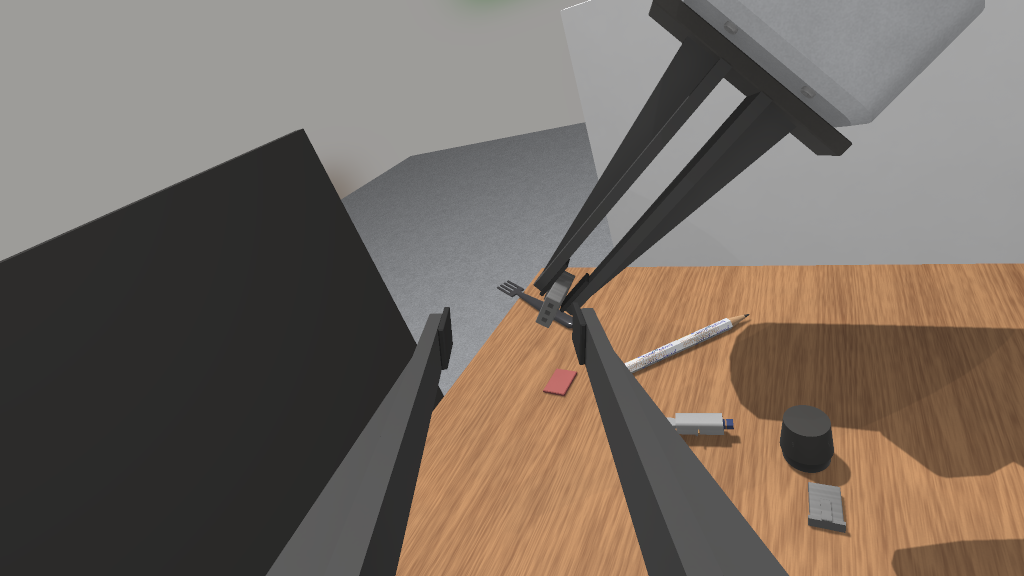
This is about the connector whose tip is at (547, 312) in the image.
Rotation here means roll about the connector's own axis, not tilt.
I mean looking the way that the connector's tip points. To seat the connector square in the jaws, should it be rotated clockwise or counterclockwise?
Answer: counterclockwise
